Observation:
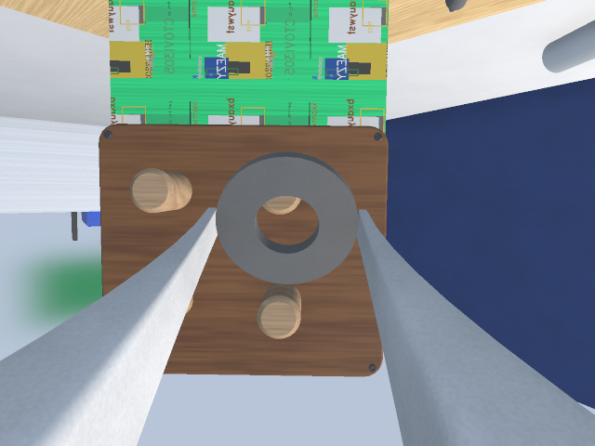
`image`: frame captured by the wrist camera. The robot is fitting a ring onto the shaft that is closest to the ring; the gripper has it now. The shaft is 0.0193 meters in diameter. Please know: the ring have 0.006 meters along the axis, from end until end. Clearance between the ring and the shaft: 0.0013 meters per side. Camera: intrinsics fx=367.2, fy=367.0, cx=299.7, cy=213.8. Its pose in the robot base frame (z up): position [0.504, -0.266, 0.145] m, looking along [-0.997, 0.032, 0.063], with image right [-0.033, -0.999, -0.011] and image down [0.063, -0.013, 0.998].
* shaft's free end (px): (279, 191)
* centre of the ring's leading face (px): (287, 218)
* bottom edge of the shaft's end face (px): (279, 209)
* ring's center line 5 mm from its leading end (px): (287, 224)
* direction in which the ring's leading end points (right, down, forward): [0.01, -0.43, 0.90]

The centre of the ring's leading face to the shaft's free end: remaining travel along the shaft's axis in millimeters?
Unclear from nearly end-on: about 21 to 38 mm. A look from the side would help.
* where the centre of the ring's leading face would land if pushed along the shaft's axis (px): (290, 213)

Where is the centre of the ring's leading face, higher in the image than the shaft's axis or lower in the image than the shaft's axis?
lower

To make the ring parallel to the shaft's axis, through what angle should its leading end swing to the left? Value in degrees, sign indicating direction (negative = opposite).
+0.3

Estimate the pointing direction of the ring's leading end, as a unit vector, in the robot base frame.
[-0.93, 0.02, -0.37]

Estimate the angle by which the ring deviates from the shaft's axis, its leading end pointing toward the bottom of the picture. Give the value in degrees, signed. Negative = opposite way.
-21.8

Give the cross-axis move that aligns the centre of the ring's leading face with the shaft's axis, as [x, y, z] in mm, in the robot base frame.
[0.1, 4.7, -9.1]

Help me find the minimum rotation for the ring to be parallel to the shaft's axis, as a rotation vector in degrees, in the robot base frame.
[1, 22, 0]

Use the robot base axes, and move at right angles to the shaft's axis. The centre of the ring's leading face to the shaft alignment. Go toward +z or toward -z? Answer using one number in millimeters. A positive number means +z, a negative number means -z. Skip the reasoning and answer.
-9
